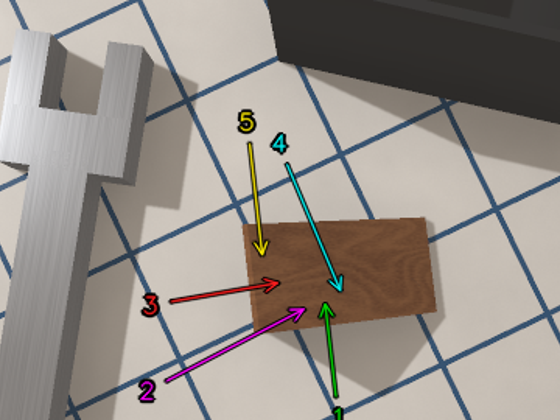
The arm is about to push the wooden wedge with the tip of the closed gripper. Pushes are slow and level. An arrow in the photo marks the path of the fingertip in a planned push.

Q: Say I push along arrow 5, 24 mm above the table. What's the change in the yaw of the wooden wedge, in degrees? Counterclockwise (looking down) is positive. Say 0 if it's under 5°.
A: 21
